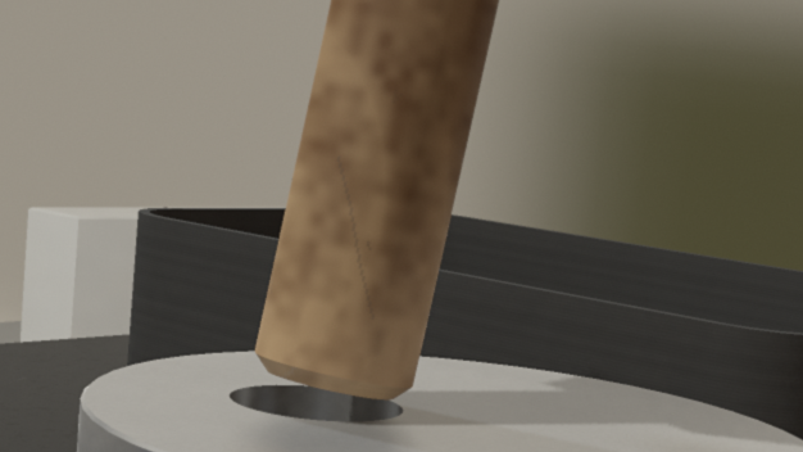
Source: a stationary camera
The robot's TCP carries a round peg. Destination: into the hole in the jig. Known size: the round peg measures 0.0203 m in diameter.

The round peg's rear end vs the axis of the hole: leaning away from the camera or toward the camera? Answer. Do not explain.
Away

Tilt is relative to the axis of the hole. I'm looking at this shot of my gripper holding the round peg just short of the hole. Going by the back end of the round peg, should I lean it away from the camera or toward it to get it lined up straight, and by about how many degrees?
Toward the camera, 4.9°

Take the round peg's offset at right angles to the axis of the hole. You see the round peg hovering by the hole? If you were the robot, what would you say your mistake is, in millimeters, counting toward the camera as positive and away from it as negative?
+2.6 mm

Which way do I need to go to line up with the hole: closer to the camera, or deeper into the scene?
Deeper into the scene.

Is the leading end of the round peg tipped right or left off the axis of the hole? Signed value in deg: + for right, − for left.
-7.2

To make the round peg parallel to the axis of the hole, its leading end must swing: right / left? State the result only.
Right

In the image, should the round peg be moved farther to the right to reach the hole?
No

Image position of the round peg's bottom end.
(330, 384)

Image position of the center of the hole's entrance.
(316, 402)

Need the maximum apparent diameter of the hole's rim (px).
174 px

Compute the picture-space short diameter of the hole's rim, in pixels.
33 px

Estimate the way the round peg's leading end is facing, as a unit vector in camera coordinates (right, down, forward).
[-0.22, 0.97, 0.07]

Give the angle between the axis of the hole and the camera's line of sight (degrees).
79.0°

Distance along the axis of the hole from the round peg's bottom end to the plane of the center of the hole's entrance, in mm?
3.0 mm

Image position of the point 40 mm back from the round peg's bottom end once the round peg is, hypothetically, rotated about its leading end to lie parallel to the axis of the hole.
(359, 63)

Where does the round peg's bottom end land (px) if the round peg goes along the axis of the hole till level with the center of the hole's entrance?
(328, 407)
